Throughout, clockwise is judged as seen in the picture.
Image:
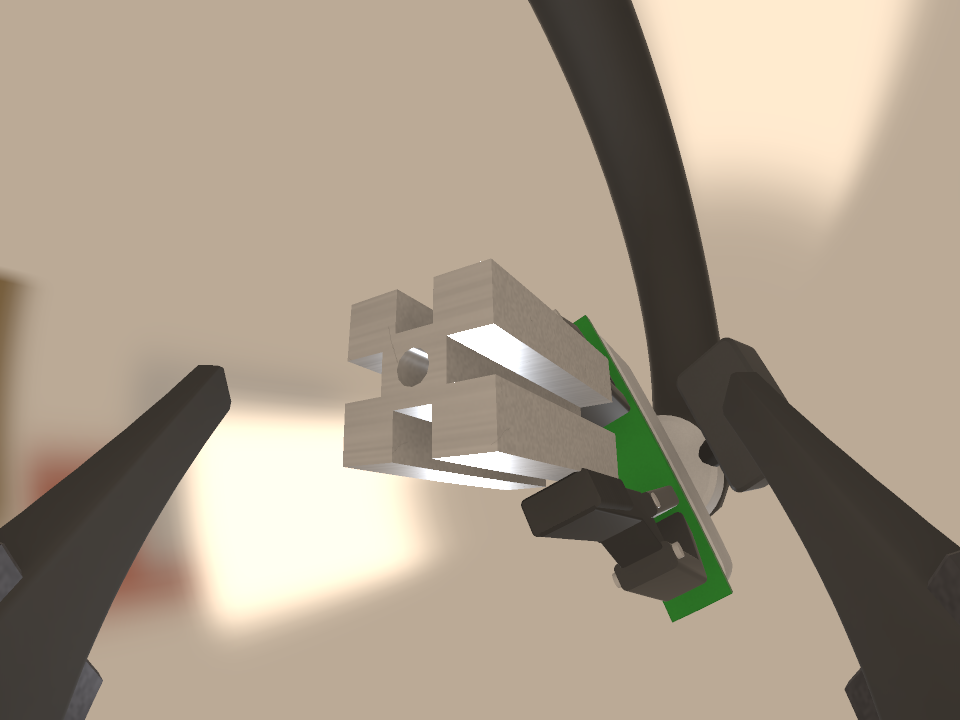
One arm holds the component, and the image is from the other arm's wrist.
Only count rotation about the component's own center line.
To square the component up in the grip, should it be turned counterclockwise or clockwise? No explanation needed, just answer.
counterclockwise
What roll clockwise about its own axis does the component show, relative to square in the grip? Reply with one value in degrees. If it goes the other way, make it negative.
23
